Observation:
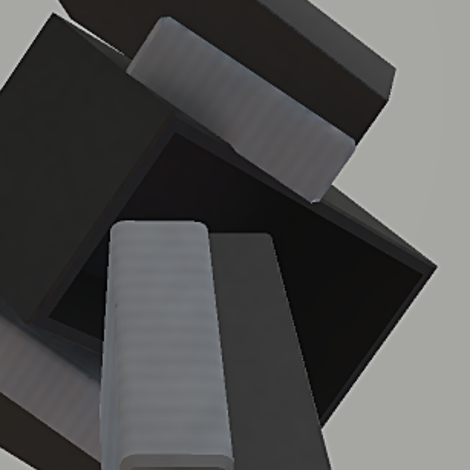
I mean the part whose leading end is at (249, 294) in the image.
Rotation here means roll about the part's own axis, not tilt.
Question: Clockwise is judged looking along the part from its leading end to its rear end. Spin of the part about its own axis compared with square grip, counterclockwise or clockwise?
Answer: Clockwise
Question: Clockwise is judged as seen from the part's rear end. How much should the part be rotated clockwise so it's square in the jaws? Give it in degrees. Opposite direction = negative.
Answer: 7
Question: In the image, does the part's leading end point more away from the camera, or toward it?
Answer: Toward
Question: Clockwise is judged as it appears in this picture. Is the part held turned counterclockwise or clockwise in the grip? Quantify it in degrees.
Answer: 7° clockwise
